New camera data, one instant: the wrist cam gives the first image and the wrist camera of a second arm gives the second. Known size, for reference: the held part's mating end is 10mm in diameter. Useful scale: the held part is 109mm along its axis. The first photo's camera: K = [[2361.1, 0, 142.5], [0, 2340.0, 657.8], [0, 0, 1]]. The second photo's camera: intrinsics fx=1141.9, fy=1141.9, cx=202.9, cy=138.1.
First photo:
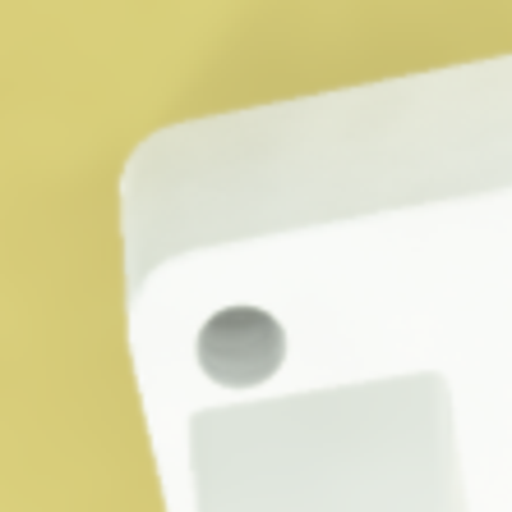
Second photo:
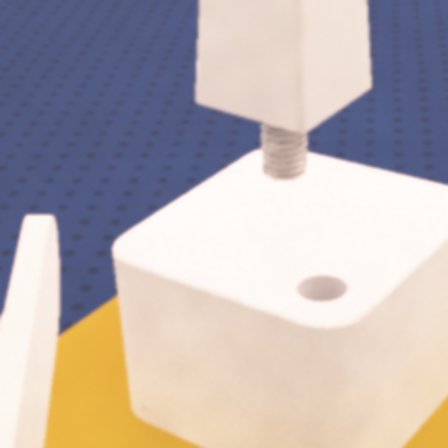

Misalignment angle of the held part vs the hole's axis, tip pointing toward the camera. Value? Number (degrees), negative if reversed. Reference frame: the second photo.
-3
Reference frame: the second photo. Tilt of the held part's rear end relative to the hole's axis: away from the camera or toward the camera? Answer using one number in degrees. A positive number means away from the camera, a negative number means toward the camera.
-3
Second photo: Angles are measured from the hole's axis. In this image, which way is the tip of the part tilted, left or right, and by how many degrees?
Left, 2 degrees
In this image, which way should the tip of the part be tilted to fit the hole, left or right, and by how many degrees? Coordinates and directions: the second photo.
Right, 2 degrees
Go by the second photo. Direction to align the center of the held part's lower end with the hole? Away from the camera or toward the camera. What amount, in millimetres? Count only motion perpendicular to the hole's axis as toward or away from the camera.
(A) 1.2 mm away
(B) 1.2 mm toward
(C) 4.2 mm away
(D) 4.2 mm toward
D
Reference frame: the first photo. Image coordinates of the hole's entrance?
(241, 347)
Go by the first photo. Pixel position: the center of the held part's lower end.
(328, 428)
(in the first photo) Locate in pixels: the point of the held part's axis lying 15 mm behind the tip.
(333, 490)
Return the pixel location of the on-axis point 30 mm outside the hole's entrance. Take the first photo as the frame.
(258, 459)
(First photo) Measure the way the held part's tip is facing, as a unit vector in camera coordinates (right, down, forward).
[0.03, -0.52, 0.85]
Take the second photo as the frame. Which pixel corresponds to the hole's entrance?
(322, 288)
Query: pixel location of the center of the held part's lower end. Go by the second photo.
(284, 171)
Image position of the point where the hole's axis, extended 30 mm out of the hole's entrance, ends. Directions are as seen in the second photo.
(317, 164)
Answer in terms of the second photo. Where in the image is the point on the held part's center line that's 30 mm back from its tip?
(283, 40)
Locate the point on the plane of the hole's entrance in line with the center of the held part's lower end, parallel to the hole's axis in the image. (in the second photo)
(289, 279)
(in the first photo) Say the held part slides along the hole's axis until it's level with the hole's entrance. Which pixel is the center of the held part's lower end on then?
(307, 331)
